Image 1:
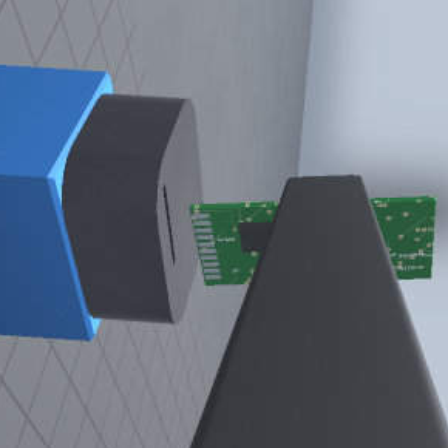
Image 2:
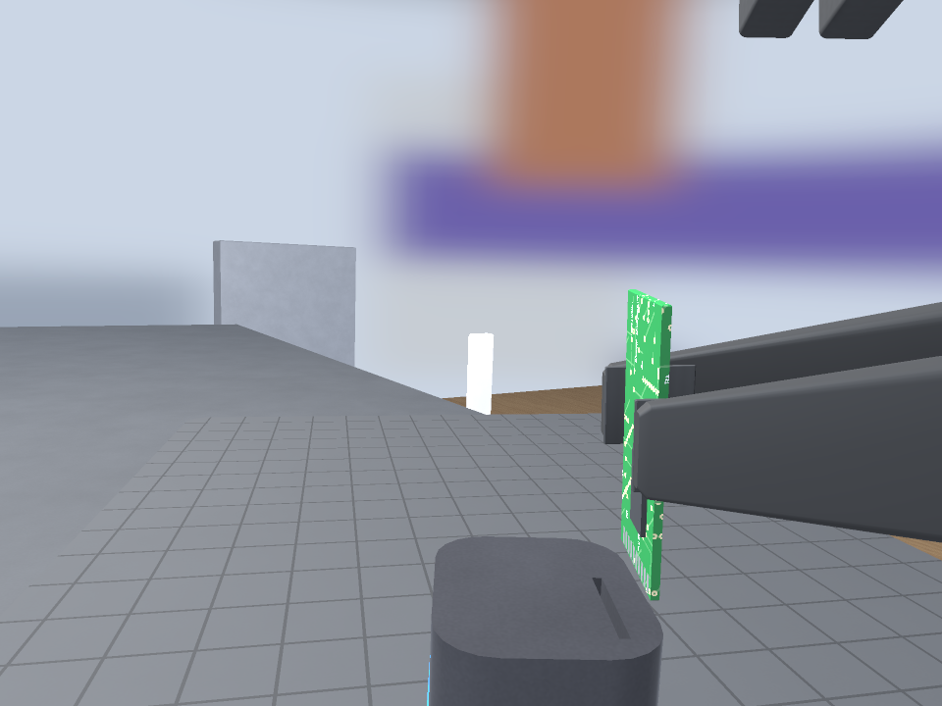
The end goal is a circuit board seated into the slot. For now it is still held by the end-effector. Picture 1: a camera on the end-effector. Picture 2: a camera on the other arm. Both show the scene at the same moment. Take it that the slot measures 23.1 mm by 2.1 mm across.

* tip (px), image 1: (197, 246)
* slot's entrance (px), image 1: (169, 226)
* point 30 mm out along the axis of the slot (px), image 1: (301, 235)
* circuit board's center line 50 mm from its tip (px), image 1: (424, 239)
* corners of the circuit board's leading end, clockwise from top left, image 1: (190, 204), (206, 280), (205, 285), (189, 209)
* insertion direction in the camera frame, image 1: [-1.00, -0.07, 0.02]
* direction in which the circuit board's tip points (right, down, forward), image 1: [-1.00, 0.03, 0.03]
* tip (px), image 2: (638, 567)
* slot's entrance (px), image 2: (609, 605)
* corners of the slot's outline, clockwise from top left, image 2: (591, 577), (601, 577), (631, 639), (619, 638)
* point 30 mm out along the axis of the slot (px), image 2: (619, 452)
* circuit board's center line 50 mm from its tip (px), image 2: (647, 307)
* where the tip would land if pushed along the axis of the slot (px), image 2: (635, 604)
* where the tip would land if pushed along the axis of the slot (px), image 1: (164, 244)
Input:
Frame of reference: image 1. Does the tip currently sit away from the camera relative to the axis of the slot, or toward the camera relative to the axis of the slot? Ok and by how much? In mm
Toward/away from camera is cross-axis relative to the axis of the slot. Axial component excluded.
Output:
toward, 3 mm
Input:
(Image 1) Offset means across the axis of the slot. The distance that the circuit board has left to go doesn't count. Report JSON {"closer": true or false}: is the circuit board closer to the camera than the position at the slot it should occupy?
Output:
{"closer": true}
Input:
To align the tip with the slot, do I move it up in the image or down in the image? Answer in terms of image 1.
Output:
up
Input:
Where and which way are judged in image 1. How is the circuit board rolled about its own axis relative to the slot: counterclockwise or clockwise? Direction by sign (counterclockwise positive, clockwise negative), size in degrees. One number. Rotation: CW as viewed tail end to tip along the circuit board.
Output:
-1
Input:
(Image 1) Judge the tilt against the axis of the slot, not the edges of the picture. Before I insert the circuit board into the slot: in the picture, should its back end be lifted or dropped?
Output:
Dropped
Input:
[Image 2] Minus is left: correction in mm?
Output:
-5 mm
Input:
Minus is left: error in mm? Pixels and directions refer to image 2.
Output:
5 mm
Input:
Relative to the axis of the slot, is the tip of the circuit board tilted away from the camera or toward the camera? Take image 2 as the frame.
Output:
away
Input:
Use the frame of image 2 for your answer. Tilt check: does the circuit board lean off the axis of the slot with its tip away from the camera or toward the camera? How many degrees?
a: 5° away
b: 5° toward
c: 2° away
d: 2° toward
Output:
a
